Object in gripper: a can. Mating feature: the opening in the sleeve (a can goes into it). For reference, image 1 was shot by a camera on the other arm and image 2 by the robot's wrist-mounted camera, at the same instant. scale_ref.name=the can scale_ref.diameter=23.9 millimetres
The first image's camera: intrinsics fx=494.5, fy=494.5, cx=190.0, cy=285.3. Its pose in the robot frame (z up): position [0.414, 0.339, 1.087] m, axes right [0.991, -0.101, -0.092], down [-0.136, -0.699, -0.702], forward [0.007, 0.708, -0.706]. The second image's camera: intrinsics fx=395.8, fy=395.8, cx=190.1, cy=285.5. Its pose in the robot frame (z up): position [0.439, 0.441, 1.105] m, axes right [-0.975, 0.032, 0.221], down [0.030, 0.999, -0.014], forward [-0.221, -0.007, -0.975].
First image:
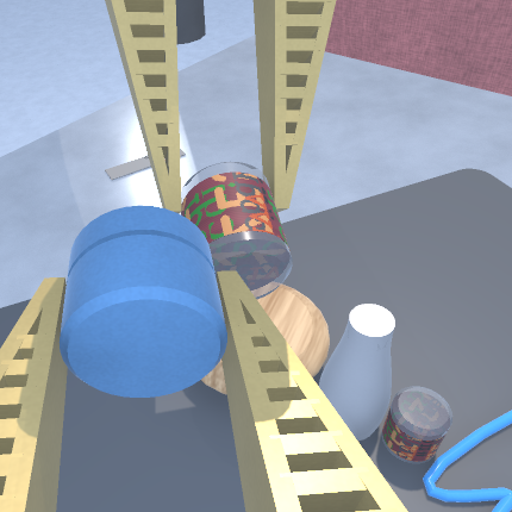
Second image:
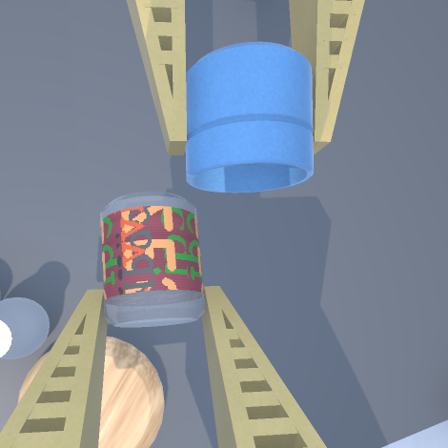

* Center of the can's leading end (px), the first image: (243, 279)
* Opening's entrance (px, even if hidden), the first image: (141, 263)
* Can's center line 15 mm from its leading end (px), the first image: (232, 231)
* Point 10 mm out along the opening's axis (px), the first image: (140, 234)
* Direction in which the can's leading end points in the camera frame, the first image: [0.13, 0.81, -0.57]
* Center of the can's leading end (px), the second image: (148, 207)
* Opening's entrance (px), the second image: (248, 179)
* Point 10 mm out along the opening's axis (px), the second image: (249, 222)
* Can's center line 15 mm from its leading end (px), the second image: (152, 265)
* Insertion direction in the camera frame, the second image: [-0.03, -1.00, -0.02]
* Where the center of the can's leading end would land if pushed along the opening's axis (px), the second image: (148, 189)
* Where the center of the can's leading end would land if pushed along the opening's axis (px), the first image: (247, 293)
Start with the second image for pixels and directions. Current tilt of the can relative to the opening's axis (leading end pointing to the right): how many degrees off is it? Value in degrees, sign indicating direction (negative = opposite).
-3.5
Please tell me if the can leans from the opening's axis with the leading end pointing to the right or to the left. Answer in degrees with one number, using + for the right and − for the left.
-3.5
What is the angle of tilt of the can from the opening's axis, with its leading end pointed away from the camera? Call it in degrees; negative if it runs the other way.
11.2
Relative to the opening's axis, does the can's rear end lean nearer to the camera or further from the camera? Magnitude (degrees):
Nearer, 11.2°
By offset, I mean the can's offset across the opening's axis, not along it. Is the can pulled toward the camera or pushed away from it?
pushed
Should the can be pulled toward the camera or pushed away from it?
pulled
